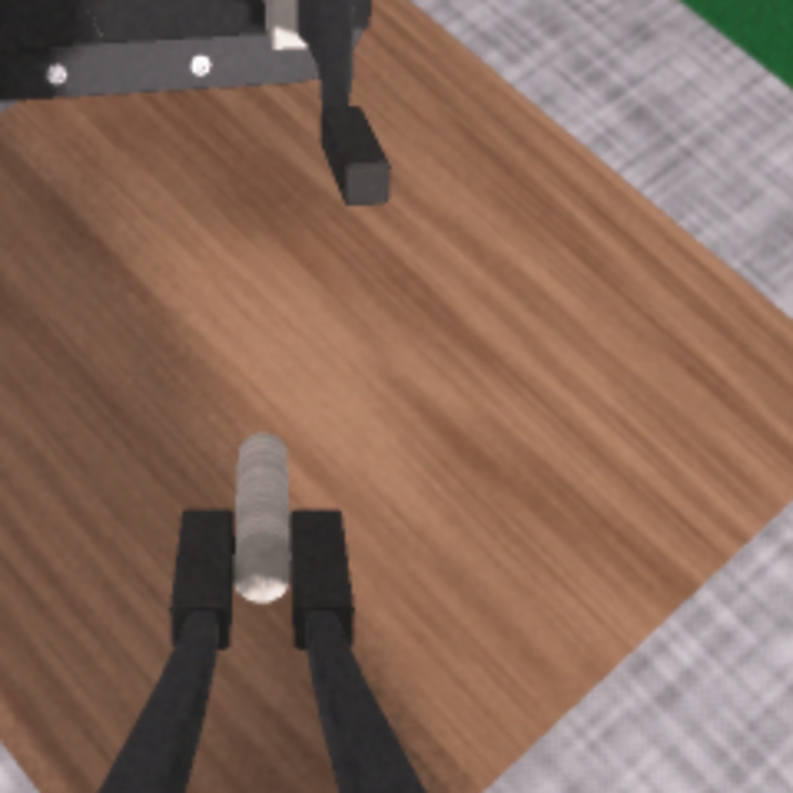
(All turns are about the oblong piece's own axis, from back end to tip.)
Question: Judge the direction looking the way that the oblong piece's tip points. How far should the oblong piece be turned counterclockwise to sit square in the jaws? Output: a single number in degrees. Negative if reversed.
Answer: 4
